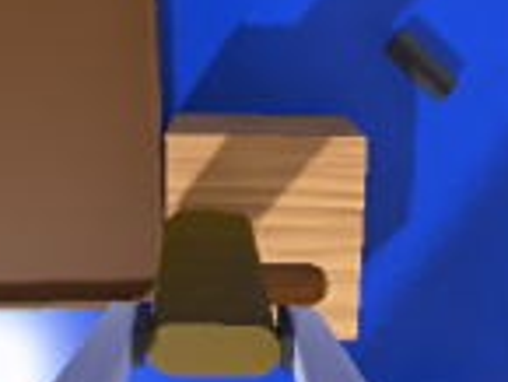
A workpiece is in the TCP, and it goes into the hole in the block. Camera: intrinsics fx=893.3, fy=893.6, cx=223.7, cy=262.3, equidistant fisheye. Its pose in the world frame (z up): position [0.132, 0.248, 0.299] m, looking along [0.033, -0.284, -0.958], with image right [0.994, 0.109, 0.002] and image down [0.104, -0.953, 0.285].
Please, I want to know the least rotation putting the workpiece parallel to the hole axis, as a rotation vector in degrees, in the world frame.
[0, -1, 0]

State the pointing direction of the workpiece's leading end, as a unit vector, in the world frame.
[-0.02, 0.00, -1.00]

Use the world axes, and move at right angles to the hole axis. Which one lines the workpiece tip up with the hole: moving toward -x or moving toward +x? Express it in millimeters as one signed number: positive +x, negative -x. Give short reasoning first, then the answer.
Move to the right ≈ 19.4 mm, along [0.98, 0.20, 0.00]
Move further from the camera ≈ 21.0 mm, along [0.20, -0.98, 0.00]
x: 19.4 × 0.98 + 21.0 × 0.2 = 23.2 mm
So: 23.2

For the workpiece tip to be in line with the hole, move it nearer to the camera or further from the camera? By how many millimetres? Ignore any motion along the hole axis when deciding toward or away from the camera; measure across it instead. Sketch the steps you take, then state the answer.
Leading end at (208, 228), hole at (281, 285)
Gap along the axis ≈ 7.2 mm
Pushed straight in, it lands at (209, 222)
Its miss has a component of 69.0 px nearer to the camera
Scale that way ≈ 3.29 px/mm
Offset = 69.0 / 3.29 = 21.0 mm
So: Further, 21.0 mm

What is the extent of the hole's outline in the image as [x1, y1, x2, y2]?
[233, 262, 328, 307]

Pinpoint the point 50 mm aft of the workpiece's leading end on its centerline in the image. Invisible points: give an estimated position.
(210, 283)

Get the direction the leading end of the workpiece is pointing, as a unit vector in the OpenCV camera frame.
[-0.03, -0.28, 0.96]

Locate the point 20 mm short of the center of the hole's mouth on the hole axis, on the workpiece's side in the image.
(285, 307)

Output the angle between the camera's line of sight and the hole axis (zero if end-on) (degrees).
18°

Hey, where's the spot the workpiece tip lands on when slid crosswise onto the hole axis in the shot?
(282, 293)

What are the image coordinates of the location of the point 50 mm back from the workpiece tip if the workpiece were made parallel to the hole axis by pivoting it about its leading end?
(205, 283)
